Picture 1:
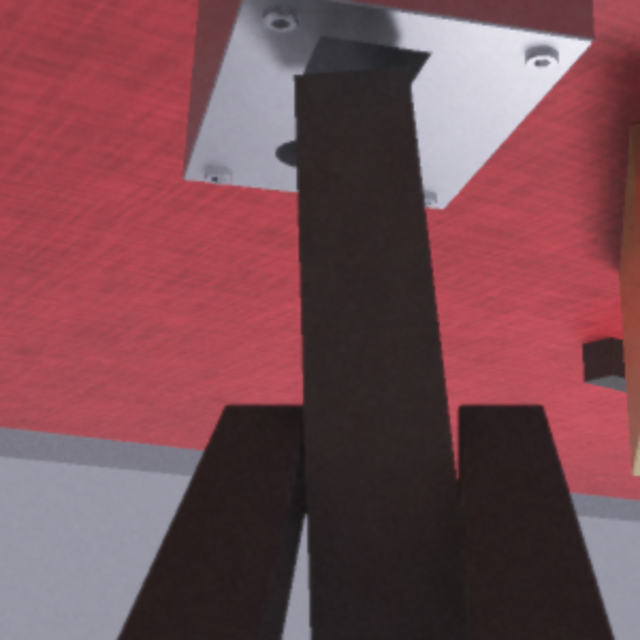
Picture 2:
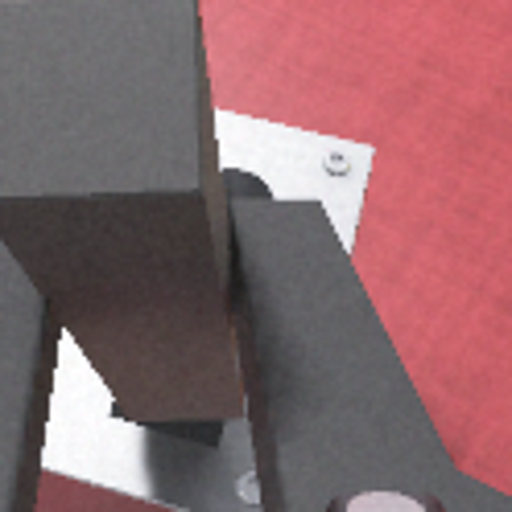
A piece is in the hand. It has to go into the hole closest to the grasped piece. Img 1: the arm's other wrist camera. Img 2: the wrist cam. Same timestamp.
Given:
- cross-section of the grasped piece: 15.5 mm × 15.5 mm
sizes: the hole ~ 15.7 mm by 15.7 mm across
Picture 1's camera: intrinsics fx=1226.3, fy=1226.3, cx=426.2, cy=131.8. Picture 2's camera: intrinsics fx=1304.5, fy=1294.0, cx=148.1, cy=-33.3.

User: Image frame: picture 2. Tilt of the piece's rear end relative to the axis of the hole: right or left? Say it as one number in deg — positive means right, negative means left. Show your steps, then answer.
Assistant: Tip at [186, 362]
50 mm back along its center line: [153, 271]
If it were straight, that would be at [196, 147]
The difference has a component of 36.4 px left
At about 9.37 px/mm, that's 36.4 / 9.37 = 3.9 mm
Its rear end leans asin(3.9 / 50) = 4° that way, so its tip points right
So: -4
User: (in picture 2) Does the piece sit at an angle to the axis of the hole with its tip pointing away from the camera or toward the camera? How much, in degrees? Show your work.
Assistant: Tip at [186, 362]
50 mm back along its center line: [153, 271]
If it were straight, that would be at [196, 147]
The difference has a component of 114.3 px toward the camera
At about 7.87 px/mm, that's 114.3 / 7.87 = 14.5 mm
Its rear end leans asin(14.5 / 50) = 17° that way, so its tip points away from the camera
So: Away, 17 degrees
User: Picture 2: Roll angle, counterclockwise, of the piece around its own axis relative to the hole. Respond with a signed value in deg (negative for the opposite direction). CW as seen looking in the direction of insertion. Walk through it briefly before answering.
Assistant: Across its tip, its midline runs from [130, 363] to [242, 360]
Matched to the hole, that would run from [132, 347] to [240, 377]
So it's rolled about 17° counterclockwise
So: 17
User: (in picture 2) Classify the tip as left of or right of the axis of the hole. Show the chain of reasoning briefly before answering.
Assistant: Tip at [186, 362], hole at [178, 381]
Gap along the axis ≈ 6.0 mm
Pushed straight in, it lands at [185, 382]
Its miss has a component of 7.1 px right
Scale that way ≈ 7.11 px/mm
Offset = 7.1 / 7.11 = 1.0 mm
So: Right
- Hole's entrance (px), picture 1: [362, 69]
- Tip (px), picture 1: [354, 107]
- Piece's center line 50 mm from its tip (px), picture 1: [378, 436]
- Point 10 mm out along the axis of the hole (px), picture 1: [361, 134]
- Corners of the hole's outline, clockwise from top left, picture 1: [320, 35], [432, 52], [401, 100], [296, 86]
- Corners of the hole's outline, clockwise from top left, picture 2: [141, 318], [245, 347], [217, 448], [107, 416]
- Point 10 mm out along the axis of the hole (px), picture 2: [179, 346]
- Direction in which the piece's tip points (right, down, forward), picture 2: [0.09, 0.46, 0.88]
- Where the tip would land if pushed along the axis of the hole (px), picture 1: [355, 69]
